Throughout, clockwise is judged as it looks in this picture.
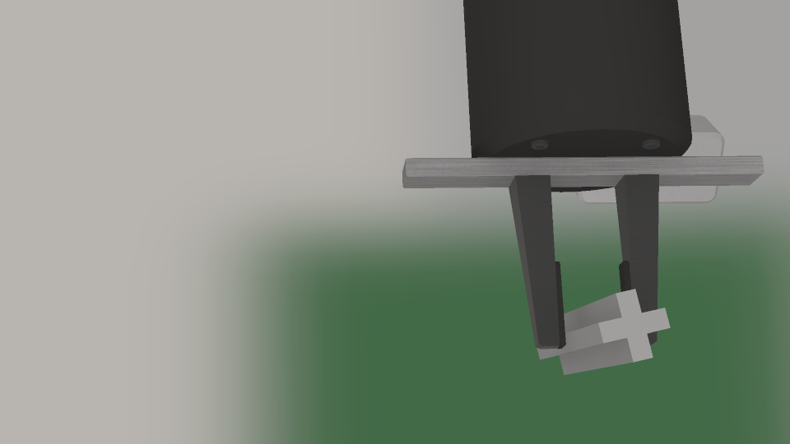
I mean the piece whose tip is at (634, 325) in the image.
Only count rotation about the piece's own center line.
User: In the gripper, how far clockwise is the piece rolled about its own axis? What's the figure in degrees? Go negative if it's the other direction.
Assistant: -12
